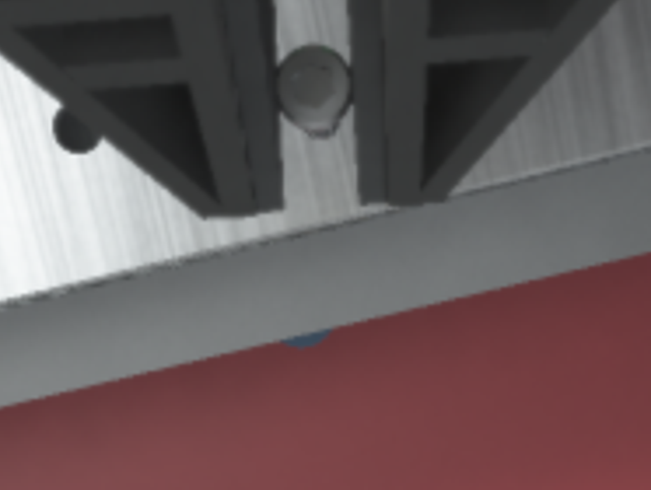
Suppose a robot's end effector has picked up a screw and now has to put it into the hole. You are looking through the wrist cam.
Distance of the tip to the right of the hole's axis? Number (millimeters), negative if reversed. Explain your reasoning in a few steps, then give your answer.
Tip at [320, 118], hole at [78, 127]
Gap along the axis ≈ 26.2 mm
Pushed straight in, it lands at [327, 148]
Its miss has a component of 249.1 px to the right
Scale that way ≈ 11.64 px/mm
Offset = 249.1 / 11.64 = 21.4 mm
Answer: 21.4
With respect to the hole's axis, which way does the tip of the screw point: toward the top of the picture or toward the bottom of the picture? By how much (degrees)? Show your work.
Tip at [320, 118]
10 mm back along its center line: [317, 103]
If it were straight, that would be at [317, 103]
The difference has a component of 0.0 px toward the top of the picture
At about 16.62 px/mm, that's 0.0 / 16.62 = 0.0 mm
Its rear end leans asin(0.0 / 10) = 0° that way
Answer: 0 deg
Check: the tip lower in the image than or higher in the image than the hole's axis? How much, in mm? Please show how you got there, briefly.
Tip at [320, 118], hole at [78, 127]
Gap along the axis ≈ 26.2 mm
Pushed straight in, it lands at [327, 148]
Its miss has a component of 22.1 px toward the bottom of the picture
Scale that way ≈ 12.25 px/mm
Offset = 22.1 / 12.25 = 1.8 mm
Answer: lower, 1.8 mm
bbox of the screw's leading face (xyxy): [299, 96, 342, 141]
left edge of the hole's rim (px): [51, 127]
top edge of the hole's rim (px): [77, 99]
